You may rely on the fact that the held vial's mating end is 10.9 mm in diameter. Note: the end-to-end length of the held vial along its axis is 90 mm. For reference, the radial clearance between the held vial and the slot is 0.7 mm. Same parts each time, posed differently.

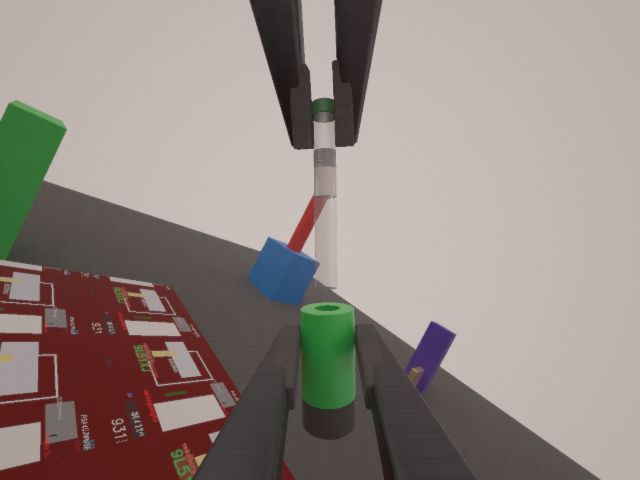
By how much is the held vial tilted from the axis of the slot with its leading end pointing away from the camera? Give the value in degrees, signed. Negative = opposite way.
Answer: 0
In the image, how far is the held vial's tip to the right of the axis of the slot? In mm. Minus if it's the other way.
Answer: 0.0
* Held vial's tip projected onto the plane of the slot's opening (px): (327, 308)
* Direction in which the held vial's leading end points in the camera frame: [0.02, 1.00, -0.02]

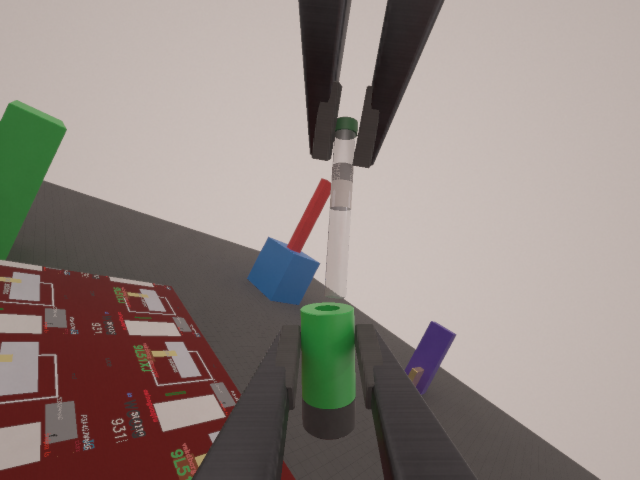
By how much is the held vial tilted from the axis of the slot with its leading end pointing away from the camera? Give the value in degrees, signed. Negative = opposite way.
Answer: -4
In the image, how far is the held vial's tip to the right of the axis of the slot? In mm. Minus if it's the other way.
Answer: 3.9
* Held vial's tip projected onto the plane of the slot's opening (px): (335, 306)
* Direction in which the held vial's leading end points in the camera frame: [-0.07, 0.99, -0.08]

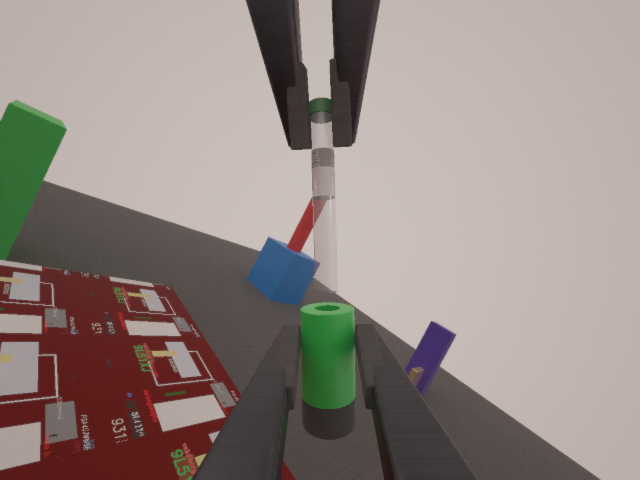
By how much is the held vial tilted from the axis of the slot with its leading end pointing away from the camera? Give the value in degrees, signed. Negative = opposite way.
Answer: -2
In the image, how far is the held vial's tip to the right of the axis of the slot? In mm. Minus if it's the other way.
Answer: -0.2
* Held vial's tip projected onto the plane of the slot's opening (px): (327, 310)
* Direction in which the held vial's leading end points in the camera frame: [0.03, 1.00, -0.05]

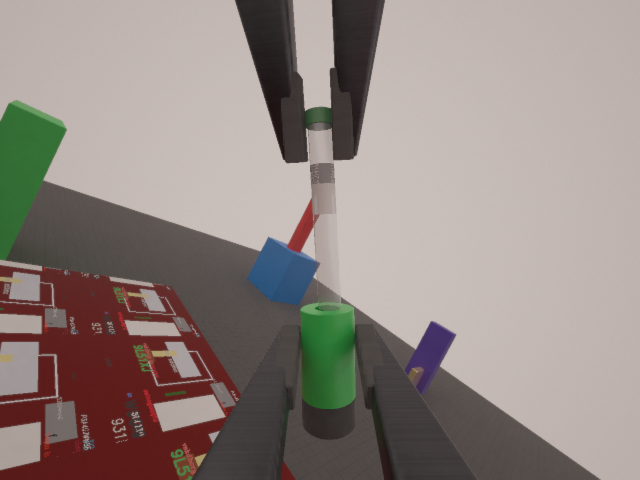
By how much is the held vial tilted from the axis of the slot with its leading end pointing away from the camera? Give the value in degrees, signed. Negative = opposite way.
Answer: 6
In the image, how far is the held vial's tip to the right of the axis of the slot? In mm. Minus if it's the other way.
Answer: 1.3
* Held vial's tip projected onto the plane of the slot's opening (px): (329, 308)
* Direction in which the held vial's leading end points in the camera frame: [0.06, 0.99, 0.09]

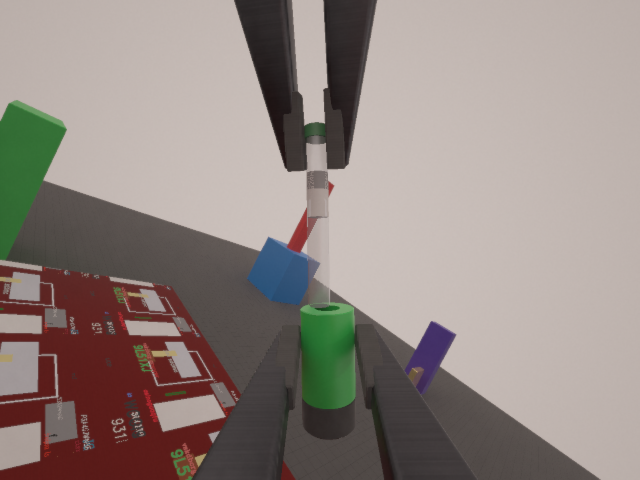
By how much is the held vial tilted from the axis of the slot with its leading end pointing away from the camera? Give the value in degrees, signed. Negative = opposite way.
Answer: 0
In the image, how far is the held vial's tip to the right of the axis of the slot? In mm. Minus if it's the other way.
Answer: -3.9
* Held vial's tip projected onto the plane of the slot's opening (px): (319, 305)
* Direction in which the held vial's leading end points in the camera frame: [0.02, 1.00, -0.02]
